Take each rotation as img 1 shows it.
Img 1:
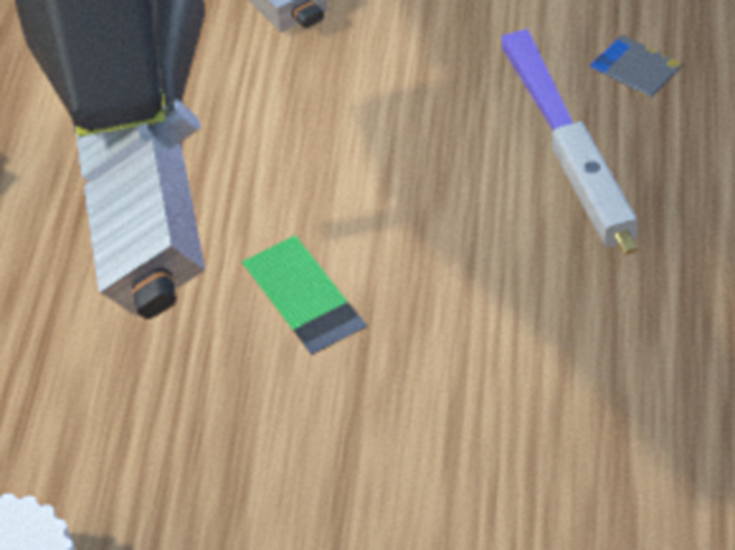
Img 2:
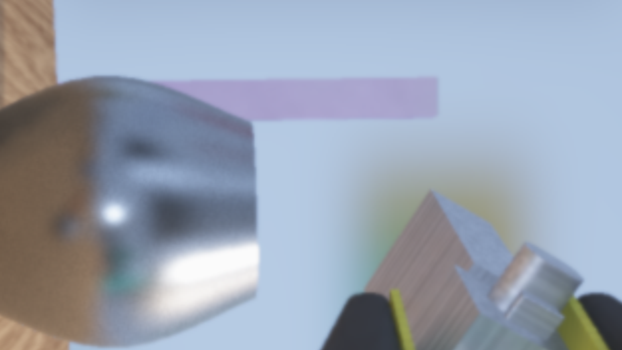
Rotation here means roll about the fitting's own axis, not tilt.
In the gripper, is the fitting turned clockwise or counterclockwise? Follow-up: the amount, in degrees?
31° counterclockwise

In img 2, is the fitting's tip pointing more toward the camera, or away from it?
Away

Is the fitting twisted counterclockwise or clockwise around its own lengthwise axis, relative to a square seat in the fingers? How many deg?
31° counterclockwise
